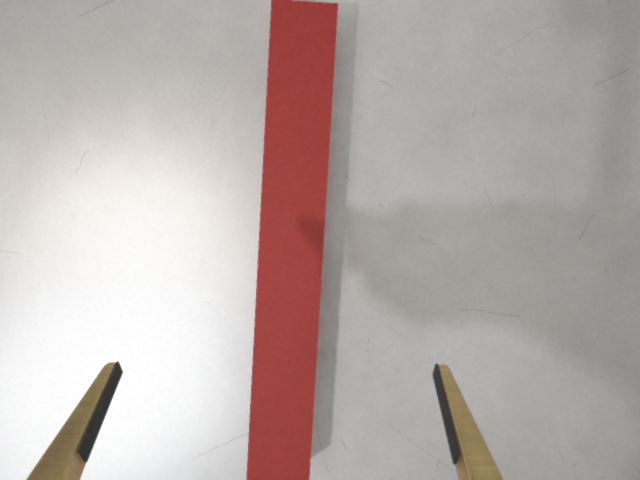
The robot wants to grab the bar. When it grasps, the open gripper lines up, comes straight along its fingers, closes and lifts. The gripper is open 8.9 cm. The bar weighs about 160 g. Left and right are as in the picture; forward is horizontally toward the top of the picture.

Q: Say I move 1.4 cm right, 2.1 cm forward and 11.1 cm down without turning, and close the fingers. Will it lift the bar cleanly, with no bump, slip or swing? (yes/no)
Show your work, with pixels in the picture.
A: Open fingertips: (237, 256) and (405, 258)
Their height above the table: 0.9 cm
Way in: clear.
The fingers overlap it by 2.0 cm from their tips.
Width at the pads: 3.2 cm
Once gripped, the pads press on it head-on.
Weight: about 160 g
Center of mass: (292, 247)
The pads can hold that.
Answer: yes

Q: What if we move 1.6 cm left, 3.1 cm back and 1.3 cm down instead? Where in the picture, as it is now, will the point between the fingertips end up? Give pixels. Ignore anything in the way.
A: (232, 447)

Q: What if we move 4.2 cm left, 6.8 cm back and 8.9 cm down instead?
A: (207, 441)
